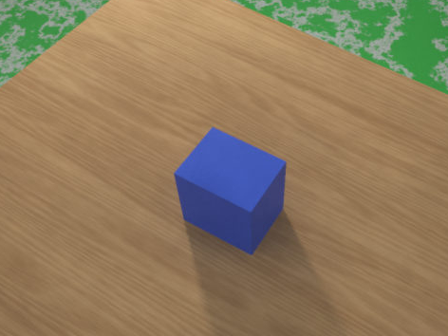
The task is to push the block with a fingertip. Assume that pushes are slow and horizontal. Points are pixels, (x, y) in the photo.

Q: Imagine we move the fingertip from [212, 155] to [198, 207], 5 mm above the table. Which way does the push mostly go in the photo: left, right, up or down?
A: down

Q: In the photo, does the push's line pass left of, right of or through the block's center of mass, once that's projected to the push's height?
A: Left of it

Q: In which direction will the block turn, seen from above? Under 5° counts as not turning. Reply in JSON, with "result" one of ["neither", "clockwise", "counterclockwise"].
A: {"result": "counterclockwise"}
